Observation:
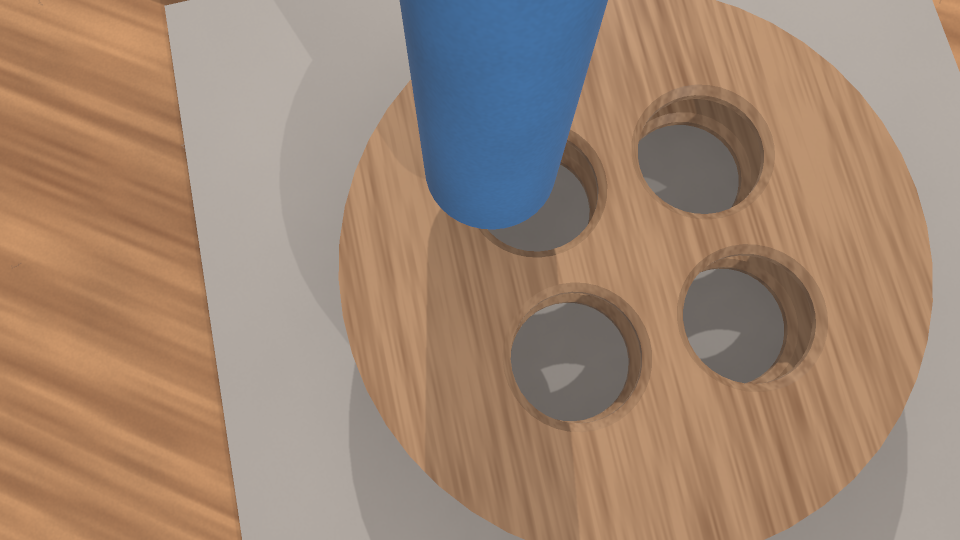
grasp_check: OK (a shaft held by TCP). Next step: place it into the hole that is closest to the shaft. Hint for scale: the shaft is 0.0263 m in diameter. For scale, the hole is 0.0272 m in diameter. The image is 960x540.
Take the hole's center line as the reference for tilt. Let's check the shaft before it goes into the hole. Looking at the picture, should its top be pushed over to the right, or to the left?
Left
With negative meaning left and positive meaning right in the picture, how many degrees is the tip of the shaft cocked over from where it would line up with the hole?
-2.9°
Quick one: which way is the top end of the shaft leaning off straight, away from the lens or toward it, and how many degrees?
Away from the lens, 5.9°
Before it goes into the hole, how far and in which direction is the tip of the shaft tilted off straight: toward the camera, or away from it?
5.9° toward the camera
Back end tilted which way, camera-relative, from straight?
Away from the camera.
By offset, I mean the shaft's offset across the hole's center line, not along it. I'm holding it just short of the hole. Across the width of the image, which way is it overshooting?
To the left.
